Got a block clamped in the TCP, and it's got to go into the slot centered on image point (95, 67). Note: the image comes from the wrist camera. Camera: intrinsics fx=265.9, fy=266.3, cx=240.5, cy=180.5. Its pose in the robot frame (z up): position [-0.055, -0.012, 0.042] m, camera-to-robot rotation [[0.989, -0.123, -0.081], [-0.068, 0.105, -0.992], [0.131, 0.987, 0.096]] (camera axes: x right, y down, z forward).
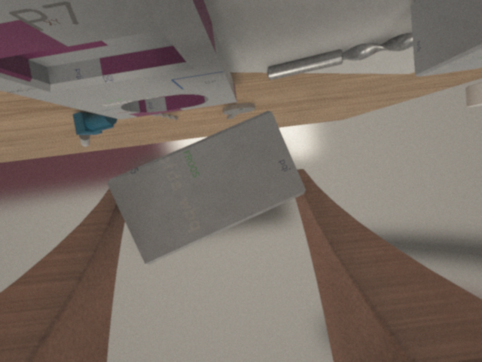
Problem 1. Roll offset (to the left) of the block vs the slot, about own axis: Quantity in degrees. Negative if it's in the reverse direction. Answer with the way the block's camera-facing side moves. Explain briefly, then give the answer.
Across its leading end, its midline runs from (124, 178) to (262, 118)
Matched to the slot, that would run from (129, 178) to (262, 116)
So it's rolled about 9° to the right
=> -9
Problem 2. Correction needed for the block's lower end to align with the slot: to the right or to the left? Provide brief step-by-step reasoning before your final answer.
Leading end at (194, 148), slot at (95, 67)
Gap along the axis ≈ 28.2 mm
Pushed straight in, it lands at (179, 47)
Its miss has a component of 87.0 px to the right
Scale that way ≈ 3.63 px/mm
Offset = 87.0 / 3.63 = 24.0 mm
=> left
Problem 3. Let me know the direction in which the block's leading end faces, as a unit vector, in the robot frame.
[-0.28, -0.02, -0.96]
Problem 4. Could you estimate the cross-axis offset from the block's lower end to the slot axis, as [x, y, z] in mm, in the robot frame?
[-27.5, -3.9, 0.0]
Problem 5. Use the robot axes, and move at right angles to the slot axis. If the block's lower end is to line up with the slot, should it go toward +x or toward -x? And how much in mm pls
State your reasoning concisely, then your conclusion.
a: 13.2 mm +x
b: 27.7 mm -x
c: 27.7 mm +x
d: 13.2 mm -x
Move to the right ≈ -24.0 mm, along [0.93, -0.38, 0.00]
Move away from the viewer ≈ 14.1 mm, along [-0.38, -0.93, 0.00]
x: -24.0 × 0.93 + 14.1 × -0.38 = -27.7 mm
=> b
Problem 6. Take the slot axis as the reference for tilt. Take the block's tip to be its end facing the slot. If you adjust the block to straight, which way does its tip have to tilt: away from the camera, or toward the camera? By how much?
Toward the camera, 8 degrees
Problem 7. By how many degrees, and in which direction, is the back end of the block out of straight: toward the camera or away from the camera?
8°, toward the camera
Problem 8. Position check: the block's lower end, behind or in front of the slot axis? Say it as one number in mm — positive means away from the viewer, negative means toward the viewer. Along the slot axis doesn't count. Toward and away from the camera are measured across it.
-14.1
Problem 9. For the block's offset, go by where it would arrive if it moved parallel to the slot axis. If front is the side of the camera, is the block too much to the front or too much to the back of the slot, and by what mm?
Too much to the front, 14.1 mm.
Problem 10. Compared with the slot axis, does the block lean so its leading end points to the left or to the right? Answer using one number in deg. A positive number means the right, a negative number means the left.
-15
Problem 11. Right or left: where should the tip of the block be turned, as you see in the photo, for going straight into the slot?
right
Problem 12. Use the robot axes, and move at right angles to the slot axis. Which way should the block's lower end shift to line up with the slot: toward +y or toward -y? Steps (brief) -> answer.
Move to the right ≈ -24.0 mm, along [0.93, -0.38, 0.00]
Move away from the viewer ≈ 14.1 mm, along [-0.38, -0.93, 0.00]
y: -24.0 × -0.38 + 14.1 × -0.93 = -4.0 mm
=> -y
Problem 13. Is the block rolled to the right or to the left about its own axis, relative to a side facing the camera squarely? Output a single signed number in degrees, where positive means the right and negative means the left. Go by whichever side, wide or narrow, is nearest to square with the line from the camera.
-3
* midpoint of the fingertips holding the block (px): (211, 181)
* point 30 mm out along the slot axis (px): (112, 165)
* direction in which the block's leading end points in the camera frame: [-0.41, -0.91, -0.05]
